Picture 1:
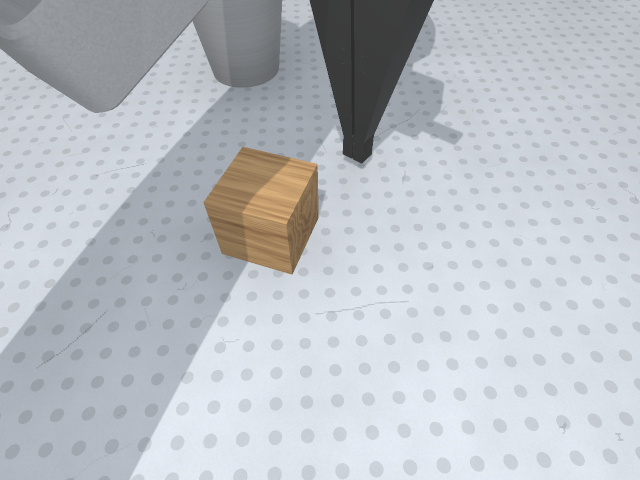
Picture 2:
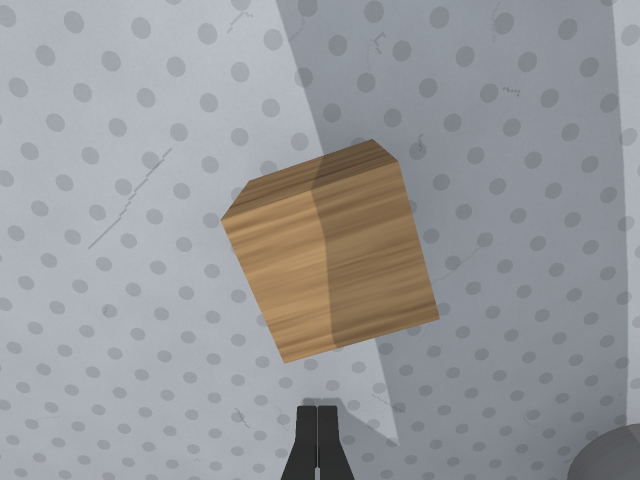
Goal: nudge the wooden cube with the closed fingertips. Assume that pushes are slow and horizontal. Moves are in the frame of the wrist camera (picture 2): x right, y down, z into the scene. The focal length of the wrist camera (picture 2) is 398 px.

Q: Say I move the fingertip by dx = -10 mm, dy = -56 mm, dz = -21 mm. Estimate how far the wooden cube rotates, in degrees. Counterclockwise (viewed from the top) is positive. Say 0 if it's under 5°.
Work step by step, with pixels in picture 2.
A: The push goes from (317, 416) to (283, 269).
In picture 2, it goes mostly up.
The center of mass is at (332, 241). Projected to the push's height, it's at (330, 227).
The push's line passes left of the center of mass.
Pushing up, left of the center of mass, turns it clockwise.
Answer: -23
